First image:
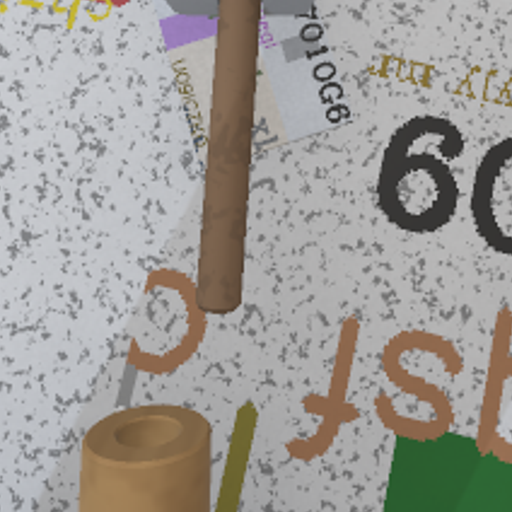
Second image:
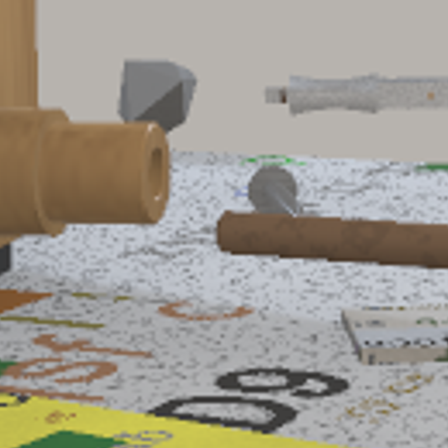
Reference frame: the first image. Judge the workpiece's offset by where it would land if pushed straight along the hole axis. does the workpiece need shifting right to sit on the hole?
no
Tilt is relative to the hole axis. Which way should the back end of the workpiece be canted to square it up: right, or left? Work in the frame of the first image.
It should be canted left.
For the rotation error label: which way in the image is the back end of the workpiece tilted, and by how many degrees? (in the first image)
Right, 3.2°
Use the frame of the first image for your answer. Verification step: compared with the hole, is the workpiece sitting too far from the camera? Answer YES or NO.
YES
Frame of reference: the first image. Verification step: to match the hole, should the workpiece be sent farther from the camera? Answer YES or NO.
NO
